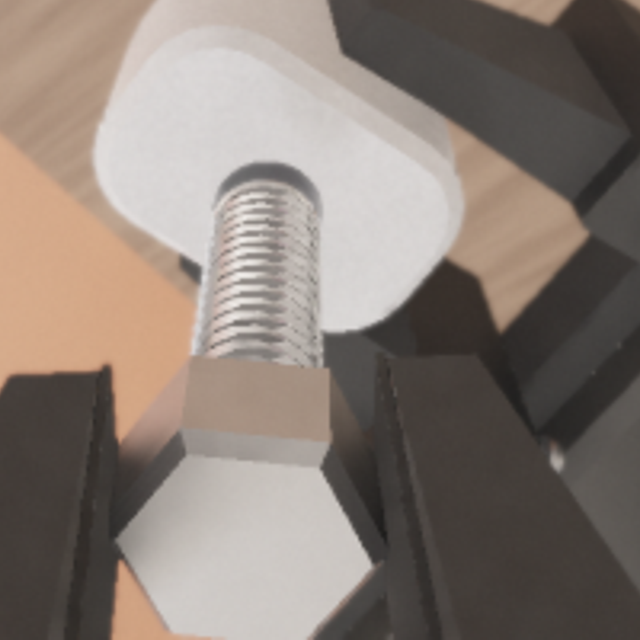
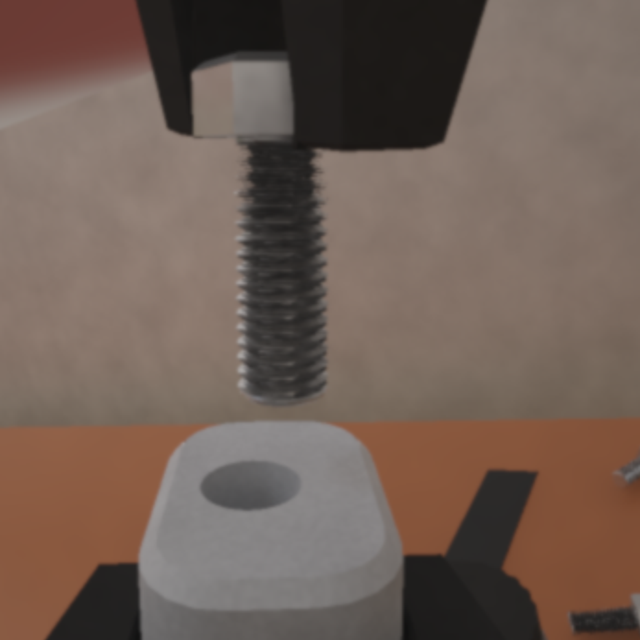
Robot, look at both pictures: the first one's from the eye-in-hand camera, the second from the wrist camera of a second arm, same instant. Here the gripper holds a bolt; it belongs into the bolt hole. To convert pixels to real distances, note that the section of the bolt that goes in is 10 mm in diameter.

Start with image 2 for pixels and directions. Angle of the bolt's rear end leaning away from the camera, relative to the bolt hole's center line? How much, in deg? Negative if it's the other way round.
0
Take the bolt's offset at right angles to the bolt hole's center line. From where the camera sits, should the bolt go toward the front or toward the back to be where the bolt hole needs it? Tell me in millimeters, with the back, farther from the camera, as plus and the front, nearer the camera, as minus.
-2 mm
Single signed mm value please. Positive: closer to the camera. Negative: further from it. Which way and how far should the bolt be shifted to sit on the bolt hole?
2
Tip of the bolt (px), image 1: (265, 226)
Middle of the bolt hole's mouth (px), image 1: (268, 210)
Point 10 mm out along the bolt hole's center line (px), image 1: (264, 271)
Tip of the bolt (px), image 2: (283, 391)
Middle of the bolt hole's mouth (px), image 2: (251, 483)
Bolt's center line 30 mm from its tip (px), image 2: (281, 111)
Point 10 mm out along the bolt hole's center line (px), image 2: (249, 394)
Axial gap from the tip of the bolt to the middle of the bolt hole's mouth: 0.9 cm
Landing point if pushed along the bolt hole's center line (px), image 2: (284, 472)
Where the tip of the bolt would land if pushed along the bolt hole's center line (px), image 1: (269, 171)
